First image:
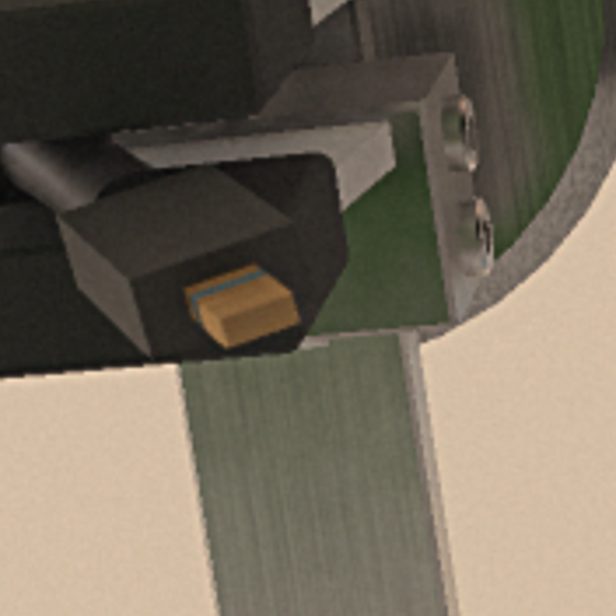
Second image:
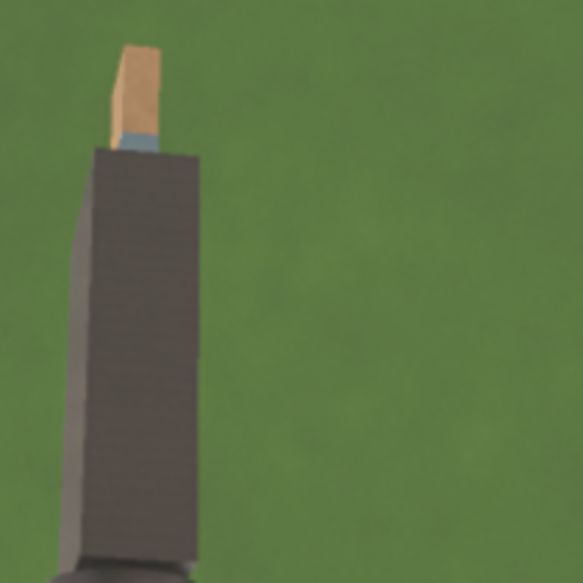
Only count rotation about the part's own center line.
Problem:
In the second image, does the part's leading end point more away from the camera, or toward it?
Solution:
away
